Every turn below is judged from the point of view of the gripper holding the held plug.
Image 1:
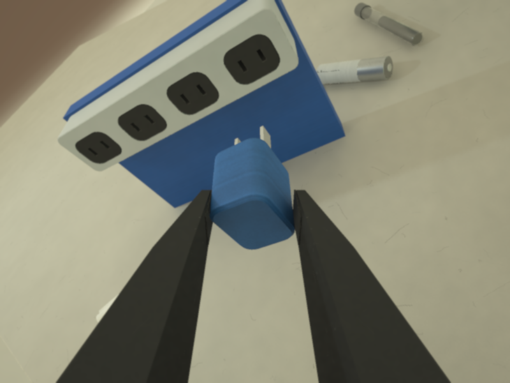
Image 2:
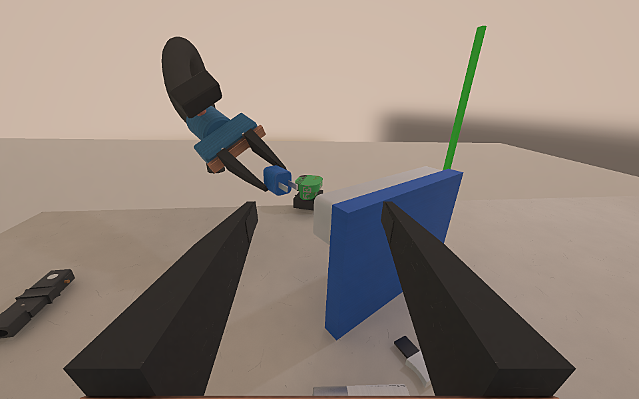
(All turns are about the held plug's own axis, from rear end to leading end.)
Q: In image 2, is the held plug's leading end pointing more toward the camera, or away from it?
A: toward
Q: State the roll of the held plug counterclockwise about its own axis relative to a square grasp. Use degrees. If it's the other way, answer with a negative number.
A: 31
